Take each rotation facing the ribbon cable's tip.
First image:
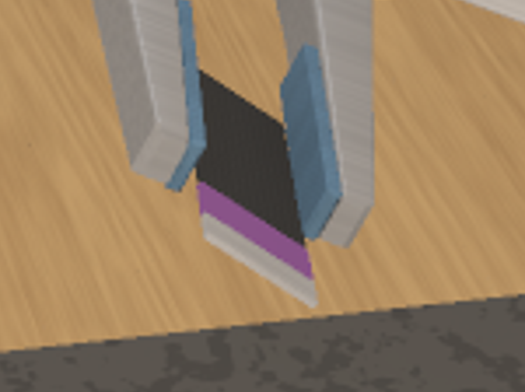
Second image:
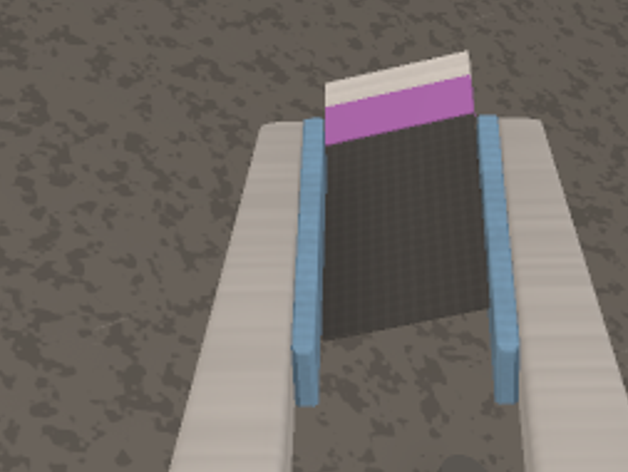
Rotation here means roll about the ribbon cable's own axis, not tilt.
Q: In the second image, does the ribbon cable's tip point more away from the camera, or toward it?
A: Away
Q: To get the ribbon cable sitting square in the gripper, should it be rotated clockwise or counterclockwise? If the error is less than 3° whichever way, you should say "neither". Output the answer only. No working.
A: Counterclockwise
